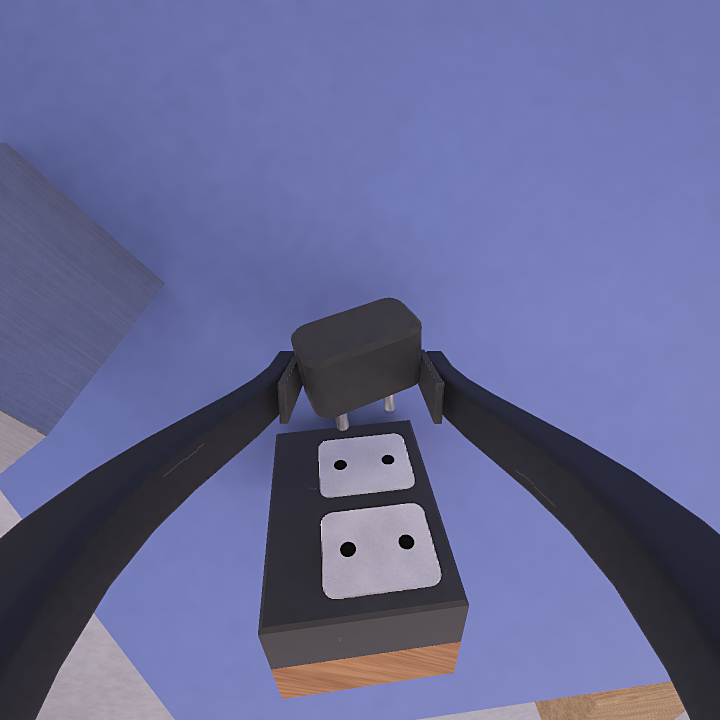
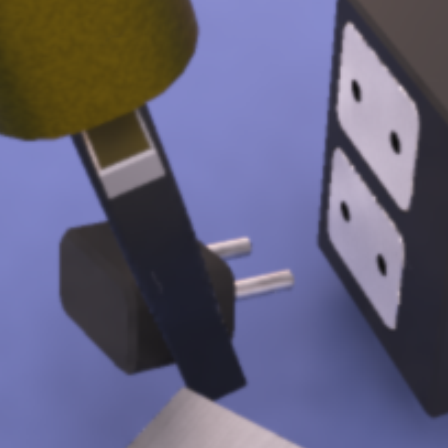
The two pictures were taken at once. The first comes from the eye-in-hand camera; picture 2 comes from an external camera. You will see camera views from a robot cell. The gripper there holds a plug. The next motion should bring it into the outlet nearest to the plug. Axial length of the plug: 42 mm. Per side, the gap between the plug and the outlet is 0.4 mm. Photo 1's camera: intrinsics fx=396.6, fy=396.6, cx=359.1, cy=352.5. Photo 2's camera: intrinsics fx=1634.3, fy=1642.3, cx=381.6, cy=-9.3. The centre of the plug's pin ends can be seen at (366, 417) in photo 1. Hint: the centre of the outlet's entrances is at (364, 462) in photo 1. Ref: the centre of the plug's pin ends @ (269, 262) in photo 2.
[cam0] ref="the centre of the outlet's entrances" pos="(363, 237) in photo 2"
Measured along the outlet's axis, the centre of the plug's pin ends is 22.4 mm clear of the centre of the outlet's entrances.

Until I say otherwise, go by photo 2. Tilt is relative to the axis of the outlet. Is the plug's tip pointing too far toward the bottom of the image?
Yes
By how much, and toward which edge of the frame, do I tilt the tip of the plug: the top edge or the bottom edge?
3° toward the top edge
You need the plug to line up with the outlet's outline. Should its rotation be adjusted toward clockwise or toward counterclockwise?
It should be adjusted toward clockwise.
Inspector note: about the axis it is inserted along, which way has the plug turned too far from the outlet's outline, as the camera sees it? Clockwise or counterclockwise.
counterclockwise
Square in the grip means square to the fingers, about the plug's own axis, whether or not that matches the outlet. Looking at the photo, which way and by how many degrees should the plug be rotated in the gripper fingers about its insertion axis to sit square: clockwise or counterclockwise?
clockwise, 24°
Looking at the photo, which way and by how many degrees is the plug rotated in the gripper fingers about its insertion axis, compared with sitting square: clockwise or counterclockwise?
counterclockwise, 24°
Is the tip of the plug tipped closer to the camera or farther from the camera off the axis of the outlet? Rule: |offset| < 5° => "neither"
Farther
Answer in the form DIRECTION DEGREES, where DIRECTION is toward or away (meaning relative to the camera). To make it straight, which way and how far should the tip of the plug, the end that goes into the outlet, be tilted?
toward 9
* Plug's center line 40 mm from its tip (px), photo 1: (356, 333)
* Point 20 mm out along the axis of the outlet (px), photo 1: (362, 424)
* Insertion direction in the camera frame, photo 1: [0.04, 0.84, 0.54]
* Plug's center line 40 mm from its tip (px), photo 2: (102, 298)
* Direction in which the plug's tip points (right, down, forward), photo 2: [0.83, -0.10, 0.54]
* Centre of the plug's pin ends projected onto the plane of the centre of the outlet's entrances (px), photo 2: (359, 237)
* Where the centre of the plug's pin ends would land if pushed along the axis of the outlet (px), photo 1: (368, 459)
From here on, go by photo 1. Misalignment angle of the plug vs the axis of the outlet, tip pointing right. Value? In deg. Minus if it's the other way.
3
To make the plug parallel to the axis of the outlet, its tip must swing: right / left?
Left
